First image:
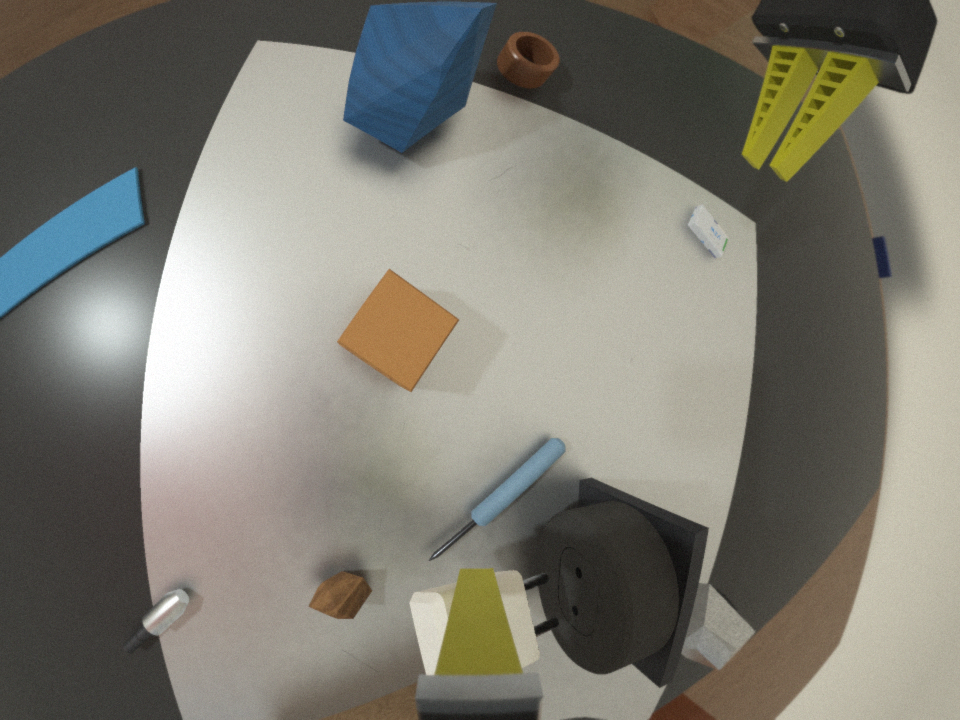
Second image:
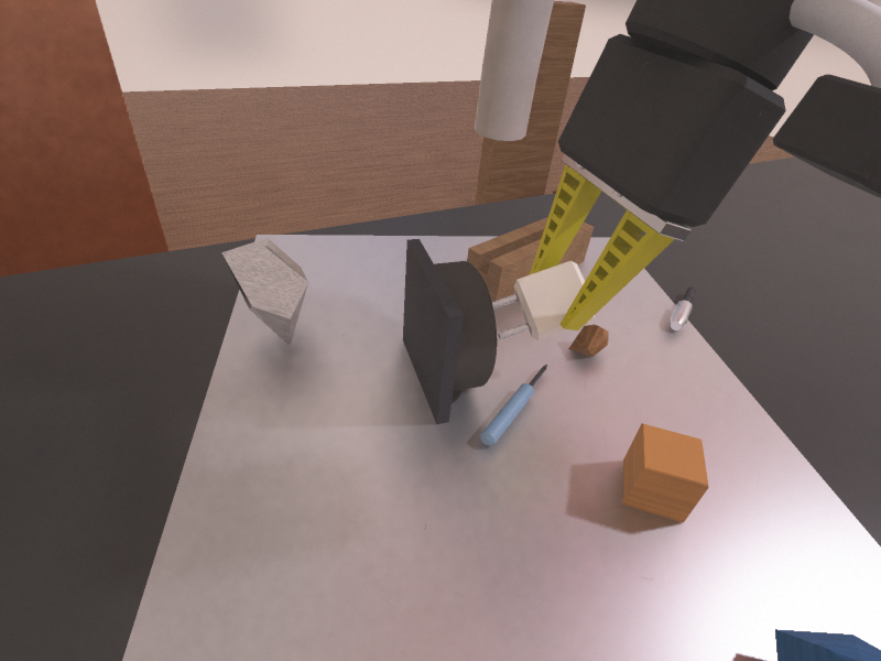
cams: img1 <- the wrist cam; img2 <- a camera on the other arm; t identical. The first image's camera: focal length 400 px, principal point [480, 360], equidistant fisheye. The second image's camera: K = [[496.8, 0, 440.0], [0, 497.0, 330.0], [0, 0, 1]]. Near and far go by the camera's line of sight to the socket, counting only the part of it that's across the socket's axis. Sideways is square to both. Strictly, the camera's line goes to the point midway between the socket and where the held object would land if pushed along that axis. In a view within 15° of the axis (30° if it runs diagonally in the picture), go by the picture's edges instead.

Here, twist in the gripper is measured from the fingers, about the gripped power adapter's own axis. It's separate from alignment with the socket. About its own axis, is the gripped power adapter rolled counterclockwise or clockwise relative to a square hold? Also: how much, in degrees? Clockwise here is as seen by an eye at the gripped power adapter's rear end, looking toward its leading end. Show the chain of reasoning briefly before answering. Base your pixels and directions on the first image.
Across its leading end, its midline runs from [544, 572] to [556, 626]
Square in the fingers, that would run from [554, 574] to [546, 623]
So it's rolled about 26° counterclockwise
Final answer: counterclockwise, 26 degrees

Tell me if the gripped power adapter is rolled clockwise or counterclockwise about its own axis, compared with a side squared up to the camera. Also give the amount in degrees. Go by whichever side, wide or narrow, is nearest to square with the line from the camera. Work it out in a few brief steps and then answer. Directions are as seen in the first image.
Across its leading end, its midline runs from [544, 572] to [556, 626]
Square to the camera, that would run from [538, 574] to [562, 625]
So it's rolled about 17° clockwise
Final answer: clockwise, 17 degrees

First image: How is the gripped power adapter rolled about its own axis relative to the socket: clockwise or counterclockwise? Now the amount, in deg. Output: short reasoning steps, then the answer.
Across its leading end, its midline runs from [544, 572] to [556, 626]
Matched to the socket, that would run from [555, 574] to [545, 623]
So it's rolled about 28° counterclockwise
Final answer: counterclockwise, 28 degrees

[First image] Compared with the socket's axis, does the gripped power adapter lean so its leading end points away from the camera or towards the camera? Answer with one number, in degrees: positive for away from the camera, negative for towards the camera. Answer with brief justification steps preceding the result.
If it were straight, the gripped power adapter would be seen about 66° from end-on
It's seen about 44° from end-on
Its rear end leans 66 - 44 = 22° towards the camera, so its leading end points away from the camera
Final answer: 22

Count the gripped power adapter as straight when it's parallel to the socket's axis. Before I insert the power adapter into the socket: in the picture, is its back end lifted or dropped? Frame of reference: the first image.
Dropped
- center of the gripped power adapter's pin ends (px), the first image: [550, 599]
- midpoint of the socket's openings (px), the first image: [576, 592]
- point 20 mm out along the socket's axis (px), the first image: [531, 604]
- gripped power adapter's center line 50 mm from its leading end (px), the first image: [445, 641]
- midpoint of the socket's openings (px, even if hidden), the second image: [474, 324]
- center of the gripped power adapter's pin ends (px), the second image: [493, 321]
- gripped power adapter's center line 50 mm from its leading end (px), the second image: [575, 293]
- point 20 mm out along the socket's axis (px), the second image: [506, 319]
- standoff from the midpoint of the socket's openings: 12.0 mm
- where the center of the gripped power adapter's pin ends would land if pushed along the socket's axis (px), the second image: [474, 324]
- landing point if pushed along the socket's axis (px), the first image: [576, 592]
